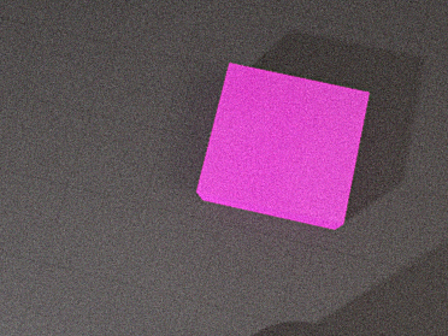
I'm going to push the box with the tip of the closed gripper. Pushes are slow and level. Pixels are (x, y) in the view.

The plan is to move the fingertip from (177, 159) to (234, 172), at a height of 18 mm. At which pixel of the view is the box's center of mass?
(283, 148)

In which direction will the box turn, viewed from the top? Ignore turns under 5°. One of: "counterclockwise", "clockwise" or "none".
counterclockwise
